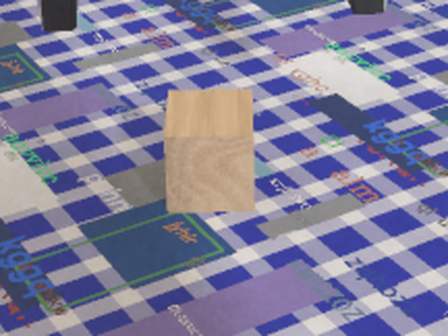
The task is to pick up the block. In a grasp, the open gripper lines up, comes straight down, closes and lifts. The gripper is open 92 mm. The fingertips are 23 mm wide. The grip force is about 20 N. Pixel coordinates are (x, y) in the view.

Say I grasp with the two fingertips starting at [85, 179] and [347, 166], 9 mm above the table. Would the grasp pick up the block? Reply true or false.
true
